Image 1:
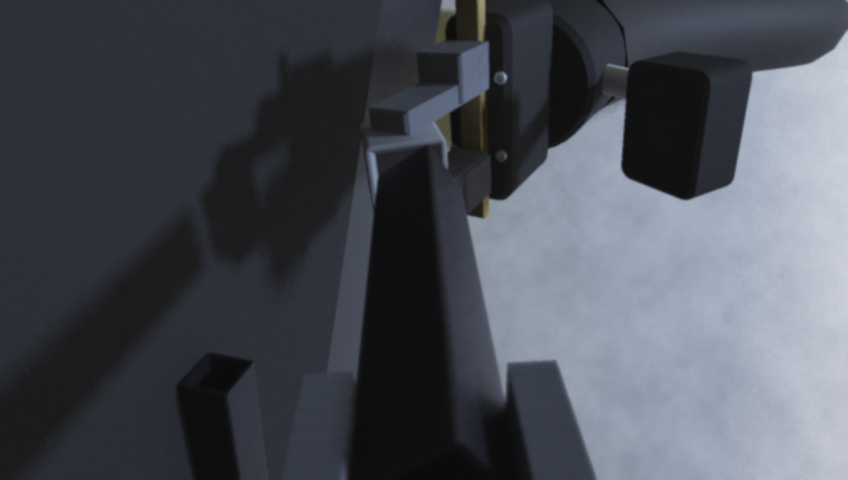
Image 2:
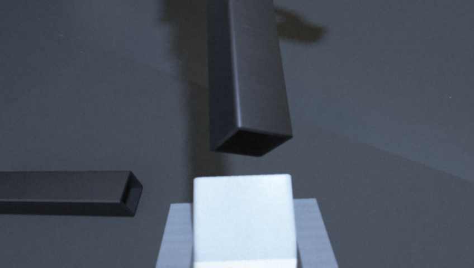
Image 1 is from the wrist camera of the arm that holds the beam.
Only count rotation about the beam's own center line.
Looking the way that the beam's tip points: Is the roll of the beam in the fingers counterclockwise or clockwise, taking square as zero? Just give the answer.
counterclockwise
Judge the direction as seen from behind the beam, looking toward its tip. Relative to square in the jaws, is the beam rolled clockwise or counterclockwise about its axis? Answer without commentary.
counterclockwise
